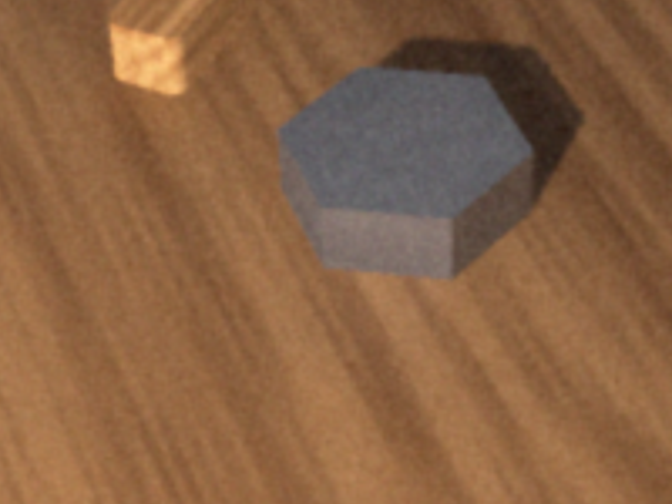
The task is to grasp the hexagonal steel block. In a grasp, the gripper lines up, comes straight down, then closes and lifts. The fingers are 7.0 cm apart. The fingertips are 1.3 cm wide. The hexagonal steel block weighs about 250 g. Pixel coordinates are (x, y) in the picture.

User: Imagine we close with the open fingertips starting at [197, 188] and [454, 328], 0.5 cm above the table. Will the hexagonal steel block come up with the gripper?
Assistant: No
